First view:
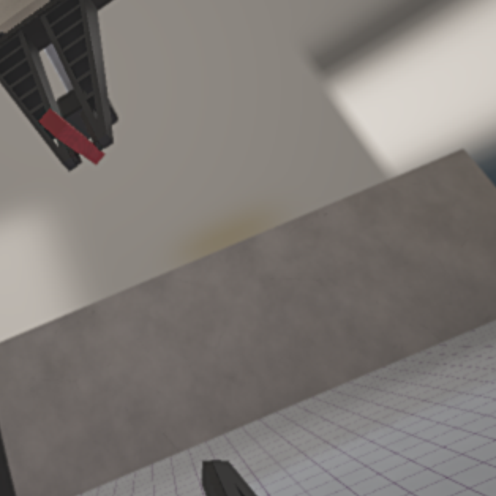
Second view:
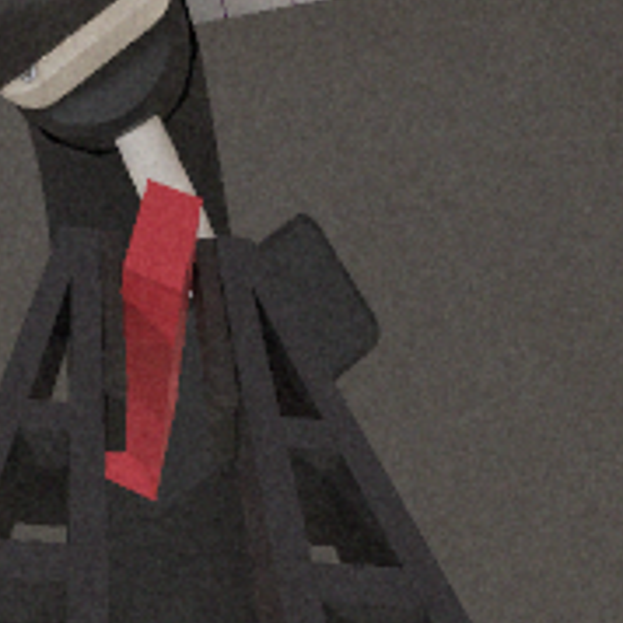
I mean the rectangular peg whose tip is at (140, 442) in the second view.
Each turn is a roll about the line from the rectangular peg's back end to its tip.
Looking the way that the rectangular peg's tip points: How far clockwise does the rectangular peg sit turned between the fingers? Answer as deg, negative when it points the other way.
+17

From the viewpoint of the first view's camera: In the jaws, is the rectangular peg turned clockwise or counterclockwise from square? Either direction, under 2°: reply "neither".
Counterclockwise

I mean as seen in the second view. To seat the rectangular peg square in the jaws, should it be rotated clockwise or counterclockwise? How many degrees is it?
Counterclockwise, 17°
